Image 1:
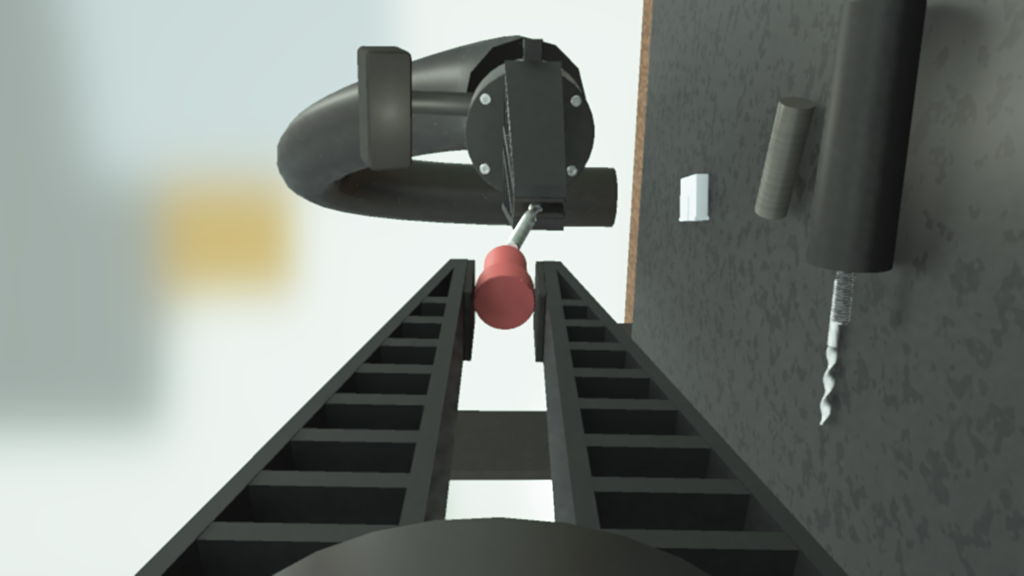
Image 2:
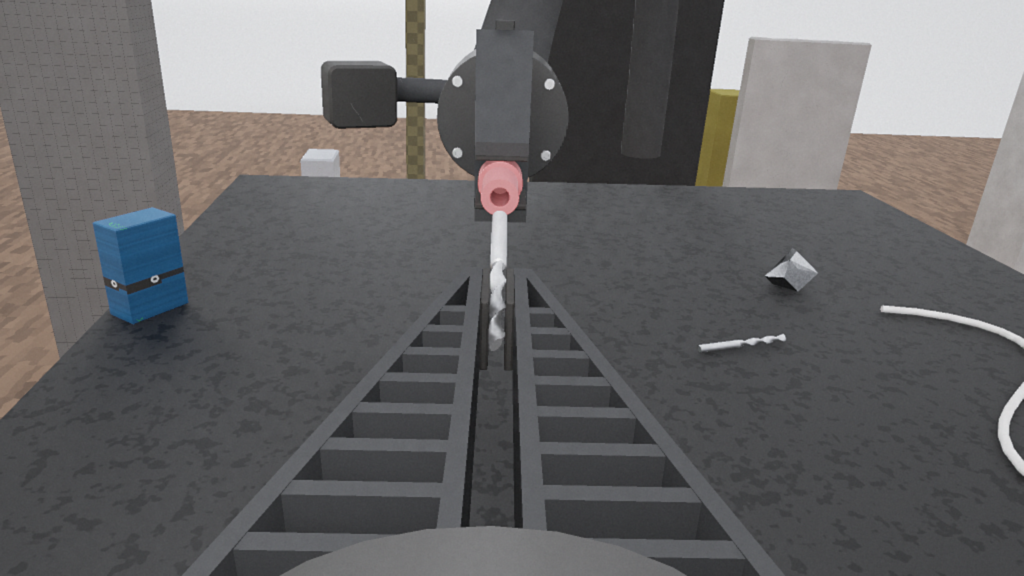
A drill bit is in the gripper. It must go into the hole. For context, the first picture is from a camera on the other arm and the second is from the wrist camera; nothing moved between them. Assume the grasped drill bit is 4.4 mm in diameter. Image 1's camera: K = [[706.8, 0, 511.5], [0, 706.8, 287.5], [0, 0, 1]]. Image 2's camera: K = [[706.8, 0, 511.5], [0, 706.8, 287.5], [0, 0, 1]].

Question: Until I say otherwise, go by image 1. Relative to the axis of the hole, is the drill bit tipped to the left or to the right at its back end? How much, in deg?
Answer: 12° right
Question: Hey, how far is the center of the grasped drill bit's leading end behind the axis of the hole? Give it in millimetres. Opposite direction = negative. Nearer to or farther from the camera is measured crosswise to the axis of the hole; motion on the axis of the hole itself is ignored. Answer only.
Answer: 0
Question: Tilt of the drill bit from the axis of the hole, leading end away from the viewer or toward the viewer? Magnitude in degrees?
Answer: 0°
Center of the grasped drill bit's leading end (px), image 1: [512, 248]
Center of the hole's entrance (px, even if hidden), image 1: [505, 265]
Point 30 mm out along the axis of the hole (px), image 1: [506, 228]
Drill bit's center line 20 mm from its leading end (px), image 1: [525, 226]
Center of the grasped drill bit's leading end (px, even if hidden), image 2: [499, 216]
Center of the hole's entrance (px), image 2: [499, 197]
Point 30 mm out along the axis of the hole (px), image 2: [499, 229]
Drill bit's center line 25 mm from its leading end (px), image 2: [498, 263]
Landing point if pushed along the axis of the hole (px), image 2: [500, 203]
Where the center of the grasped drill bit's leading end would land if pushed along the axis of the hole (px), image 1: [512, 265]
